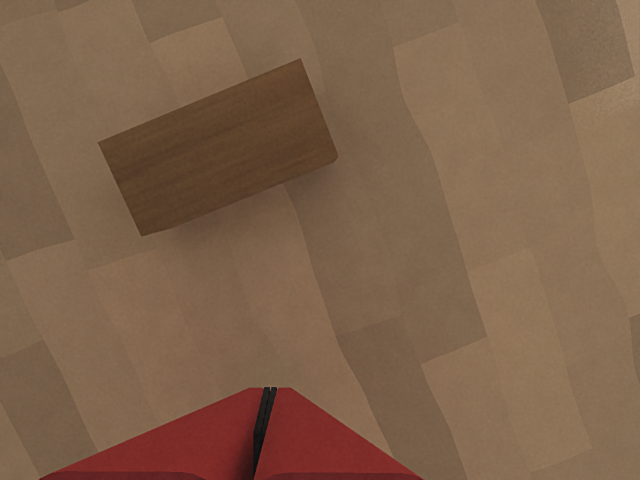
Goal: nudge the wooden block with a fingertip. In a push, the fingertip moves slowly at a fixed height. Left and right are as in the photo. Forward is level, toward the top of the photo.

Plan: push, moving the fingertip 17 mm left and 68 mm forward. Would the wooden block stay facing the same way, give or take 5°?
No
